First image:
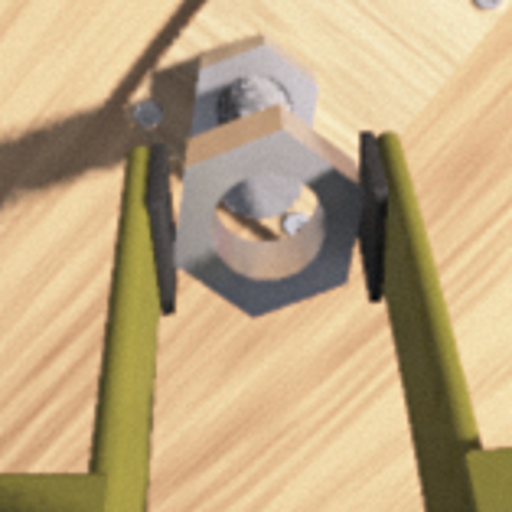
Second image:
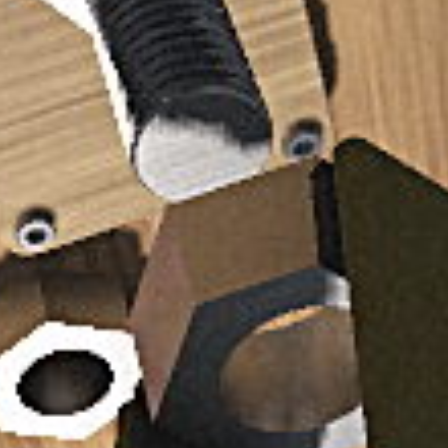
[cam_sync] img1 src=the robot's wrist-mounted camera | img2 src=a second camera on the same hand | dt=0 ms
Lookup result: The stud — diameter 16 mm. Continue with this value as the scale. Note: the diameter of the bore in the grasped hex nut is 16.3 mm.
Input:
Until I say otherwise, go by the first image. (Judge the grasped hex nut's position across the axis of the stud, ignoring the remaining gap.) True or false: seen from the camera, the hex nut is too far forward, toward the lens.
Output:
True
